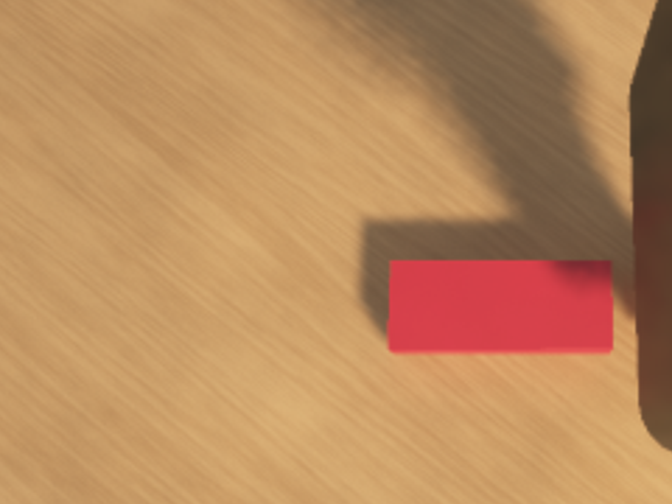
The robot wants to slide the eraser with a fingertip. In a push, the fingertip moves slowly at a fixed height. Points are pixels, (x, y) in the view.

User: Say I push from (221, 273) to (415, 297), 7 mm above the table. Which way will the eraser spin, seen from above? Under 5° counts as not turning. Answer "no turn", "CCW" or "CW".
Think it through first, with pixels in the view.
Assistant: In the view, it goes mostly right.
The center of mass is at (501, 308).
The push's line passes through the center of mass.
Pushing right, through the center of mass, slides it with almost no turn.
Answer: no turn
